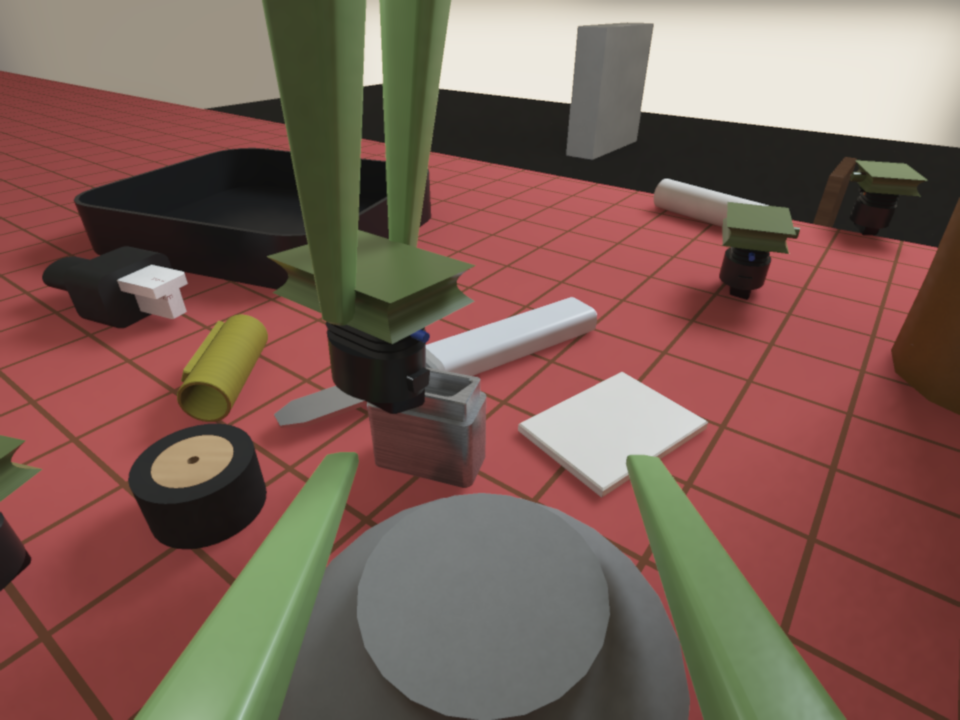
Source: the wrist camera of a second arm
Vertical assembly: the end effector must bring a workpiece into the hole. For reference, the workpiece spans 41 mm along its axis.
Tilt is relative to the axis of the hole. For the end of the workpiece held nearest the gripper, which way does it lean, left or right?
right
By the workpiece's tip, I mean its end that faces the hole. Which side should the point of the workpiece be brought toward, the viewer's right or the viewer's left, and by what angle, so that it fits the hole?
The viewer's right, 3°
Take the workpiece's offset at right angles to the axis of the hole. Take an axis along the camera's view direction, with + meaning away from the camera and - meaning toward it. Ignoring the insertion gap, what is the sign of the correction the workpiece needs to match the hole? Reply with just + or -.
+
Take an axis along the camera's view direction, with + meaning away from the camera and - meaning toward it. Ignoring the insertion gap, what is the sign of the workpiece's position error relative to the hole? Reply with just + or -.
-
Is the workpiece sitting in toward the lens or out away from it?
in
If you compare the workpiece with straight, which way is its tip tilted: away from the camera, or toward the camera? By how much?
Toward the camera, 3 degrees
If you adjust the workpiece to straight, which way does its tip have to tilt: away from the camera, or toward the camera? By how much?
Away from the camera, 3 degrees
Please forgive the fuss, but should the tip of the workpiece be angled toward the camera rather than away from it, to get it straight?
No
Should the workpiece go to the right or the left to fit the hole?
It should go to the right.
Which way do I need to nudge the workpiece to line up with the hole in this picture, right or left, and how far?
Right, 14 mm
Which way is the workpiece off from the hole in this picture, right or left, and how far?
Left, 14 mm
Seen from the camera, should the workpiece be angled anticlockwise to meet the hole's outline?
Yes
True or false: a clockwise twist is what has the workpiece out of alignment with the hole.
True
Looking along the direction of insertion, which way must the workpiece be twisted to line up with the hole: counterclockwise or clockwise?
counterclockwise
